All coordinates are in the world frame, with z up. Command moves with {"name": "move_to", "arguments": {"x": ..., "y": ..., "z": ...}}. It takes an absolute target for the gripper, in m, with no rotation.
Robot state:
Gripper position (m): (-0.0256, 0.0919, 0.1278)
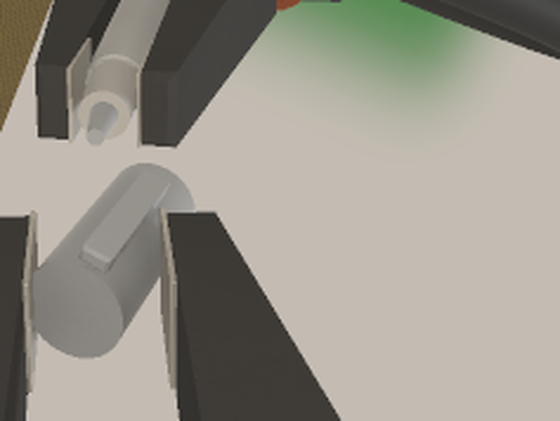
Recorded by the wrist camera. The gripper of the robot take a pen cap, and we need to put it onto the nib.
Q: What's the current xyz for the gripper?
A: (-0.0256, 0.0919, 0.1278)
